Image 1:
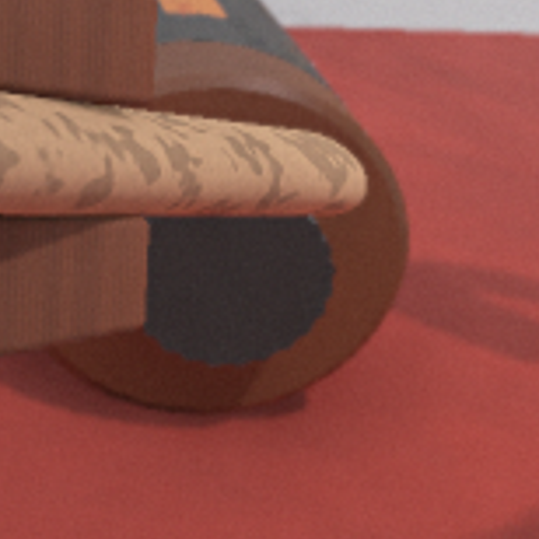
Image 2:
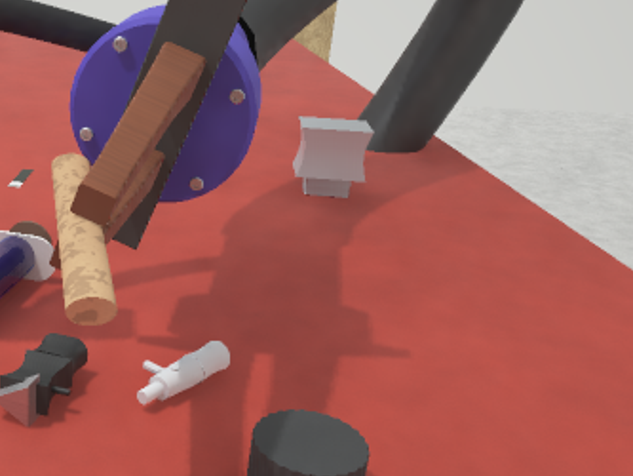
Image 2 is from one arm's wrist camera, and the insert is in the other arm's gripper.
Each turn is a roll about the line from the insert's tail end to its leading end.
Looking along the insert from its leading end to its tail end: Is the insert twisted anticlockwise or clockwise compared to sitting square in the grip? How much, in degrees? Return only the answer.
17° anticlockwise
